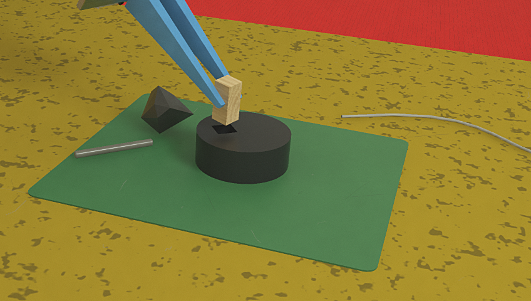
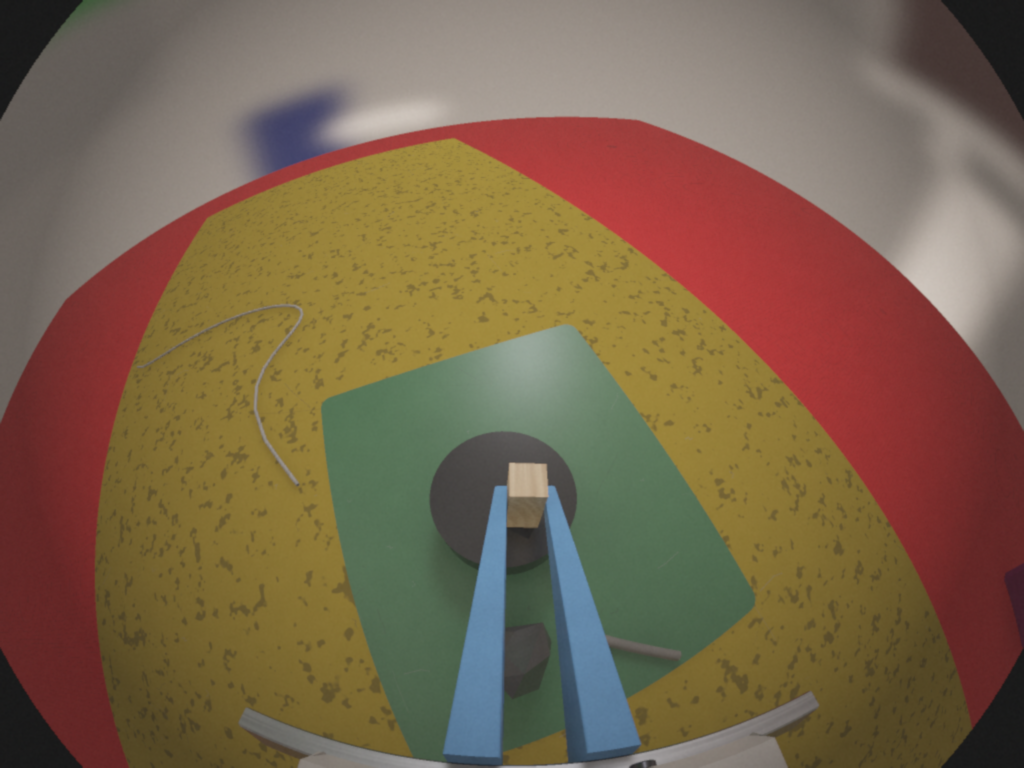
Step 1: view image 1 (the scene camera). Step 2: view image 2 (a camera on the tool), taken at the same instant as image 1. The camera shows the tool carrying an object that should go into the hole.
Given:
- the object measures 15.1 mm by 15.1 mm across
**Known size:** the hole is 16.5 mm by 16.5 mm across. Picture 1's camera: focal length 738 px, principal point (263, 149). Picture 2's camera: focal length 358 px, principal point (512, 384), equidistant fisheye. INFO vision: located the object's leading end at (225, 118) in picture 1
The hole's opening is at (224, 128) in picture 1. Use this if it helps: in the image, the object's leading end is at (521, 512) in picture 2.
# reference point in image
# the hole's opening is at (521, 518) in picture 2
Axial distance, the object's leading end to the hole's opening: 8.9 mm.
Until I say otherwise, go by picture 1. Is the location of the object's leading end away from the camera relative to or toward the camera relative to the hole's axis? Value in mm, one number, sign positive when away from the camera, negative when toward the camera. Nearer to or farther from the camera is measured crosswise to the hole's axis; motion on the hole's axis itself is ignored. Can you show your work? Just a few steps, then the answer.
Picture 1: tip at (225, 118), hole at (224, 128)
Picture 2: tip at (521, 512), hole at (521, 518)
Let g be the gap along the axis, d the offset away from picture 1's camera, and s the offset to the right in picture 1
s ≈ 0.2 mm
In picture 1 it looks 8.1 mm out along the axis: 0.91 g + 0.42 d = 8.1
In picture 2 it looks 2.6 mm out along the axis: 0.29 g - 0.69 d + 0.66 s = 2.6
Solving: g = 8.8 mm, d = 0.1 mm
Final answer: 0.1

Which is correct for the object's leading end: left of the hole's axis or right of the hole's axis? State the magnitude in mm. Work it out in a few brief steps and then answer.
Tip at (225, 118), hole at (224, 128)
Gap along the axis ≈ 8.9 mm
Pushed straight in, it lands at (224, 128)
Its miss has a component of 0.3 px right
Scale that way ≈ 1.24 px/mm
Offset = 0.3 / 1.24 = 0.2 mm
Final answer: Right, 0.2 mm

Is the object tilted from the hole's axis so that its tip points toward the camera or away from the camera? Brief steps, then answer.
Tip at (225, 118)
30 mm back along its center line: (228, 85)
If it were straight, that would be at (227, 84)
The difference has a component of 1.5 px toward the camera
At about 0.47 px/mm, that's 1.5 / 0.47 = 3.2 mm
Its back end leans asin(3.2 / 30) = 6° that way, so its tip points away from the camera
Final answer: Away

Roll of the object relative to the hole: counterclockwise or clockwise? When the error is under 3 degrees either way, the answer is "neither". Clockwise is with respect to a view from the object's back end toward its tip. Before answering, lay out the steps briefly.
Across its tip, its midline runs from (218, 115) to (232, 122)
Matched to the hole, that would run from (222, 114) to (228, 123)
So it's rolled about 28° counterclockwise
Final answer: Counterclockwise

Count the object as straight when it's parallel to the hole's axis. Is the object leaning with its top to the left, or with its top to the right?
Top to the right

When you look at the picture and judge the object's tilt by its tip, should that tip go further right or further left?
The tip should go further right.

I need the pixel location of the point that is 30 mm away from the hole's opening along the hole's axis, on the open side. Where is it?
(226, 94)

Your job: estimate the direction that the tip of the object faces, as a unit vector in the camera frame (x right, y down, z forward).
[-0.11, 0.84, 0.53]

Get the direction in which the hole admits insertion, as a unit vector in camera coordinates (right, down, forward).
[-0.07, 0.89, 0.44]

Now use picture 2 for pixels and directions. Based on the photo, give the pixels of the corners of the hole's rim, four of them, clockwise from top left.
(514, 497), (543, 511), (528, 539), (499, 524)

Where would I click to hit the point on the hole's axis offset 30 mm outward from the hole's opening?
(523, 497)

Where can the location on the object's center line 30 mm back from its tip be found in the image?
(527, 484)

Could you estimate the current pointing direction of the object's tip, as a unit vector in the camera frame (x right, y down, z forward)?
[-0.06, 0.69, 0.72]

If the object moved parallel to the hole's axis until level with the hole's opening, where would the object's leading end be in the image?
(520, 518)

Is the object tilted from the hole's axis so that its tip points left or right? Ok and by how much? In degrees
Left, 3 degrees

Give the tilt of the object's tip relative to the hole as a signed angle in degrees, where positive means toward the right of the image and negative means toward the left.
-3°
